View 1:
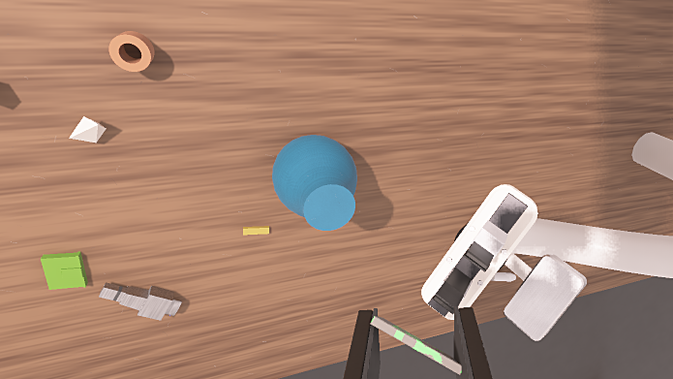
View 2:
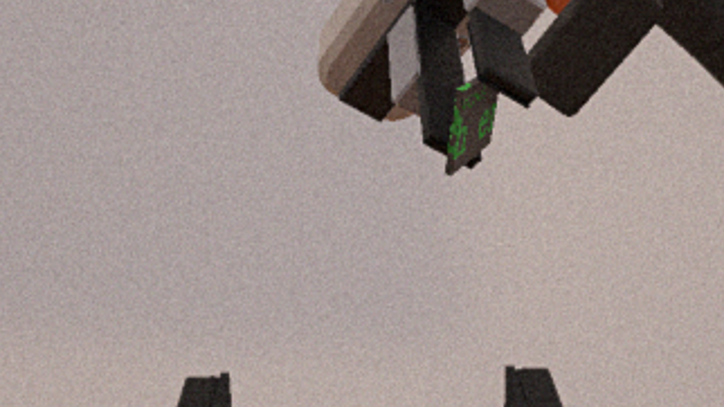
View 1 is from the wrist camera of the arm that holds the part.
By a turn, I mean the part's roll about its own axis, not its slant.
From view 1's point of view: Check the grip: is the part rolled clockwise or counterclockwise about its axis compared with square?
Clockwise

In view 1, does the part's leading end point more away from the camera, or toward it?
Away

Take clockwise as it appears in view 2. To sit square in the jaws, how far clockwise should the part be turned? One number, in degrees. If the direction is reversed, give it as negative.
+29.9

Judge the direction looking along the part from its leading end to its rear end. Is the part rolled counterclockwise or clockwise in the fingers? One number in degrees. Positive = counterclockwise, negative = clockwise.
+29.9

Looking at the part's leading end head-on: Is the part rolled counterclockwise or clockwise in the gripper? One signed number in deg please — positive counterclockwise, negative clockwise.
+29.9
